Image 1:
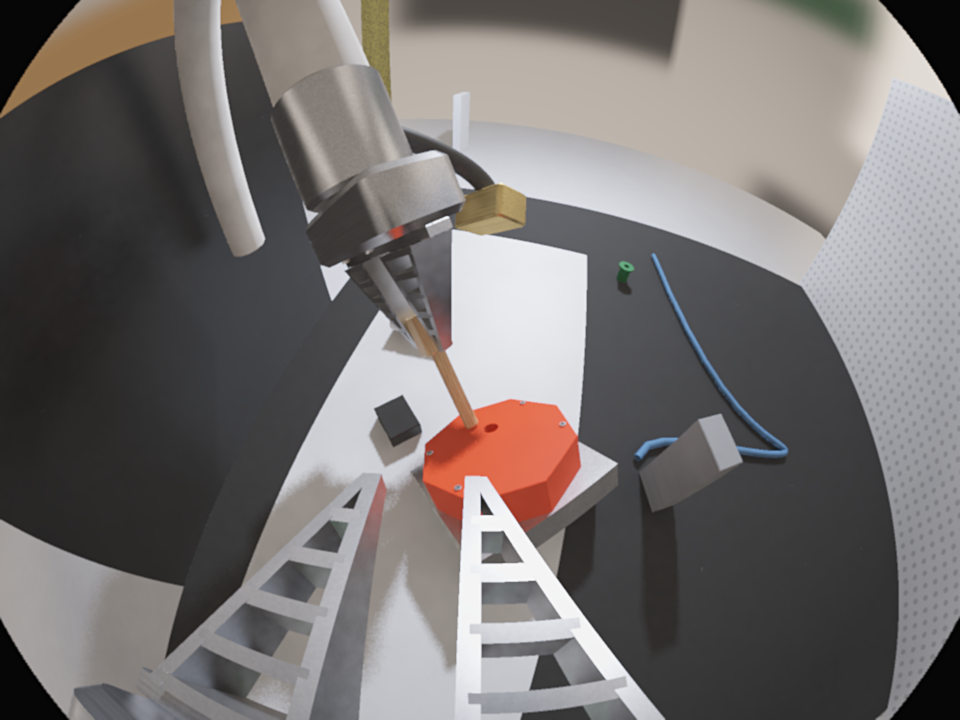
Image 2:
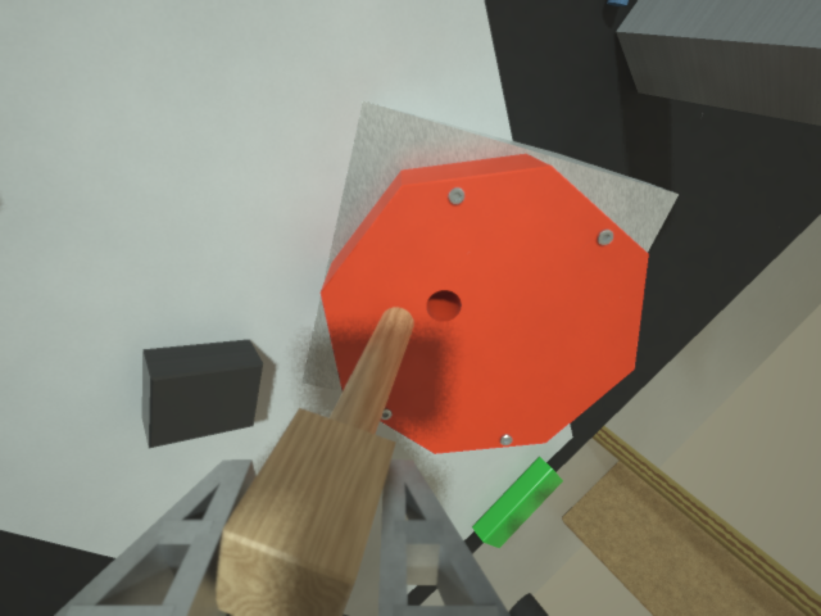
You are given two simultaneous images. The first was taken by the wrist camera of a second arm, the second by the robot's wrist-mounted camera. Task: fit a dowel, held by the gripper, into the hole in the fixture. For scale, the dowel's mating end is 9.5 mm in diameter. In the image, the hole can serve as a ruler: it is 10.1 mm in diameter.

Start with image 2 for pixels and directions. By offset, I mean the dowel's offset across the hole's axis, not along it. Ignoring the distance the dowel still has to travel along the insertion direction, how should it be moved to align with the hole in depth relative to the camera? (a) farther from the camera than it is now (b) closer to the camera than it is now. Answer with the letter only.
b
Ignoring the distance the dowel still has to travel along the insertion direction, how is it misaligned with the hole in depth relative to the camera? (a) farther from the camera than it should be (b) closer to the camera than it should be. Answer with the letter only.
a
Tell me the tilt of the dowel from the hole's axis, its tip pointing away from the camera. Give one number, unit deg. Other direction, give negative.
1.4
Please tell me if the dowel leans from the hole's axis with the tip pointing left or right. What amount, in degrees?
right, 11.5 degrees
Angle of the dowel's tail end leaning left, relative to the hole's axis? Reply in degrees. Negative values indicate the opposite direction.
11.5
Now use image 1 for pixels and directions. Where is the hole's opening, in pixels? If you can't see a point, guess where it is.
(490, 428)
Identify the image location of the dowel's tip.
(472, 425)
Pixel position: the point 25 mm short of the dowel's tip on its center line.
(456, 392)
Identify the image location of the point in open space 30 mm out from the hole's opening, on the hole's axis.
(478, 387)
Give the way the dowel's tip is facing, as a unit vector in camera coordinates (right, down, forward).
[0.39, 0.89, 0.23]
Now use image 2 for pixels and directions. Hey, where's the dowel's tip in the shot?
(398, 320)
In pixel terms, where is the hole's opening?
(443, 306)
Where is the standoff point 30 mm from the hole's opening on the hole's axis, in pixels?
(456, 364)
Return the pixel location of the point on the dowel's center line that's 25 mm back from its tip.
(377, 368)
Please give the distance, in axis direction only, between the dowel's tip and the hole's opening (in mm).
0.9 mm
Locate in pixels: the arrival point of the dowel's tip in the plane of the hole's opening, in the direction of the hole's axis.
(398, 319)
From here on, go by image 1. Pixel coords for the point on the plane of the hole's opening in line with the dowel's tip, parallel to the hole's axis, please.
(472, 426)
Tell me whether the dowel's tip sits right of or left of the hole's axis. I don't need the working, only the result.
left
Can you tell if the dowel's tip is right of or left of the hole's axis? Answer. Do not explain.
left
